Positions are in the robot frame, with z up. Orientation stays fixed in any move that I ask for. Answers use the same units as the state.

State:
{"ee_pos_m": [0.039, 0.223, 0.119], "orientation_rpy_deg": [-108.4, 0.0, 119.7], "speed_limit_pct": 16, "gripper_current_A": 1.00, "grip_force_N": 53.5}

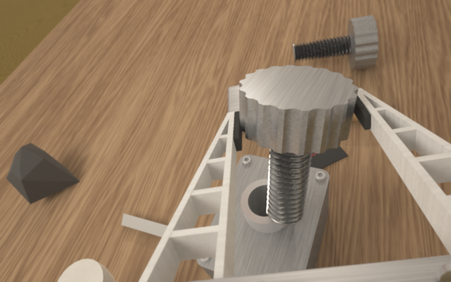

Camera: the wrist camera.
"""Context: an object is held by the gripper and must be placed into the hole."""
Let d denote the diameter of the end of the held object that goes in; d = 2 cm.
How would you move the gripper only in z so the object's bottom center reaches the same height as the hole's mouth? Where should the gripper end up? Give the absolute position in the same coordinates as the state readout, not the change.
[0.039, 0.223, 0.114]

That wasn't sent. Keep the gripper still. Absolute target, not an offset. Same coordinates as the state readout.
[0.039, 0.223, 0.119]
